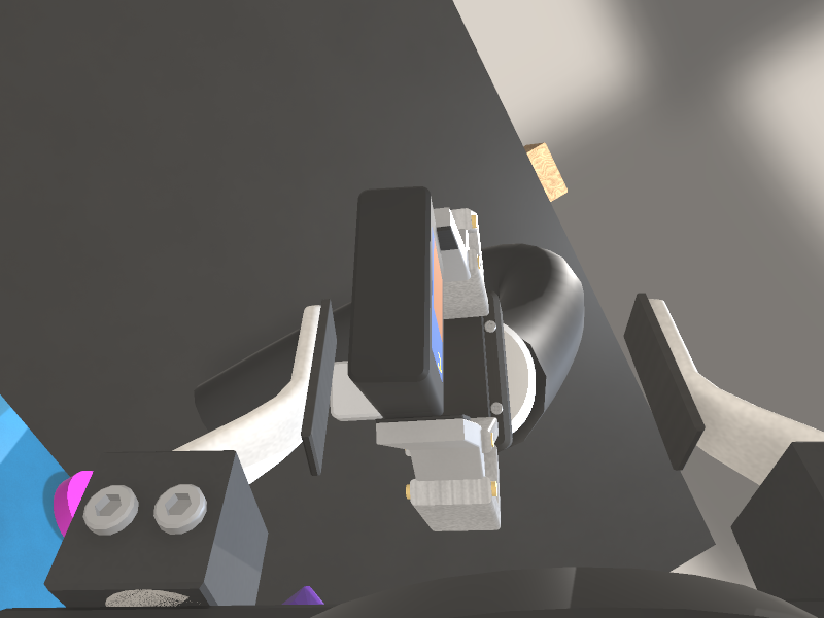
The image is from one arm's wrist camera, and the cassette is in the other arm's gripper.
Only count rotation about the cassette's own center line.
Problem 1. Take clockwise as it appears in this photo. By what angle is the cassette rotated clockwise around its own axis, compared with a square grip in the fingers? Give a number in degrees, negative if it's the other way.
3
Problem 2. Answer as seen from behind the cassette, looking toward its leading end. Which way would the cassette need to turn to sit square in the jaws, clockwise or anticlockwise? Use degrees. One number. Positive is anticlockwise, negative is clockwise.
-3
